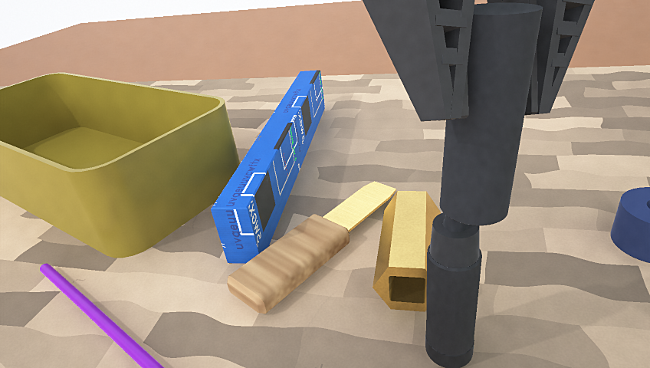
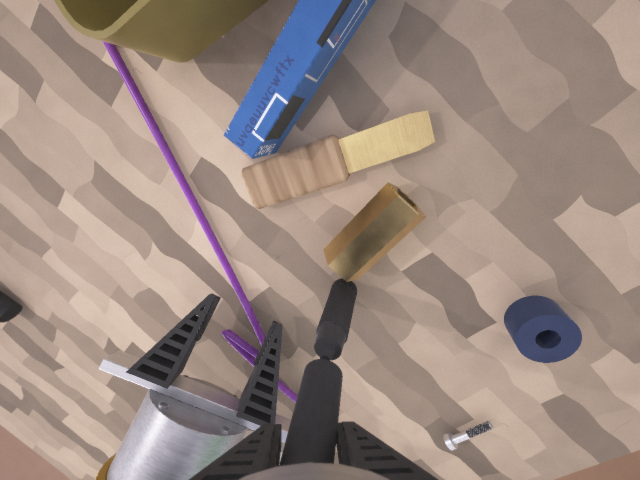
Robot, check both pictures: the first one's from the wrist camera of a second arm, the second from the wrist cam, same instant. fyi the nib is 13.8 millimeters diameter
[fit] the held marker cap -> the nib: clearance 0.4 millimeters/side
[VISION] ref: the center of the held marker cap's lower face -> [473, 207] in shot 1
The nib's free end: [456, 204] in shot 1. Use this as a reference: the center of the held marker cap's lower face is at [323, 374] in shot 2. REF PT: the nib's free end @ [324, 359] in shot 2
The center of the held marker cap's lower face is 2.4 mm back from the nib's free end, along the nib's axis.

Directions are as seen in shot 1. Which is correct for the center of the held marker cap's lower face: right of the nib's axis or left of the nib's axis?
Right
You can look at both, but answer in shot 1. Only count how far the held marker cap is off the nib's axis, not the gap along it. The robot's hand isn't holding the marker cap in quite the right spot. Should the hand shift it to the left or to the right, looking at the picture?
It should shift it to the left.
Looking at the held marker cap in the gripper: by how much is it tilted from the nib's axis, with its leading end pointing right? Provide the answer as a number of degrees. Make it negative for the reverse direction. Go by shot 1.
-2
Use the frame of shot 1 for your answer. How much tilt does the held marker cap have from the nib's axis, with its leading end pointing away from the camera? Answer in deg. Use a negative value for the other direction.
-3
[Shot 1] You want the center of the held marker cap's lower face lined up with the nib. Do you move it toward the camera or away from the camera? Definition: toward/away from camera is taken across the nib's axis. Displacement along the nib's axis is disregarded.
Away
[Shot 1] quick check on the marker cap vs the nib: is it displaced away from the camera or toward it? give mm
toward the camera, 4.2 mm
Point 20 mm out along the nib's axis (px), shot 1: [460, 137]
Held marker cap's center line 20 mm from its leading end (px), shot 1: [481, 134]
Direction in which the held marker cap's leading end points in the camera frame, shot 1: [0.07, 0.87, 0.49]
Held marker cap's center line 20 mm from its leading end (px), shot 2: [315, 414]
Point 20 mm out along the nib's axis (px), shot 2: [314, 397]
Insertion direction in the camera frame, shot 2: [0.21, -0.34, 0.92]
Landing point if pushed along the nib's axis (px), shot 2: [324, 370]
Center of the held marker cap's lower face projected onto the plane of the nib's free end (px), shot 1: [472, 215]
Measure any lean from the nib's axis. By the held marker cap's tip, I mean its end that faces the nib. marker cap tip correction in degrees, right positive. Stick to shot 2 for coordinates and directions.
4
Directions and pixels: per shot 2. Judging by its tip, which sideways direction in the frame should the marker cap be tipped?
Right
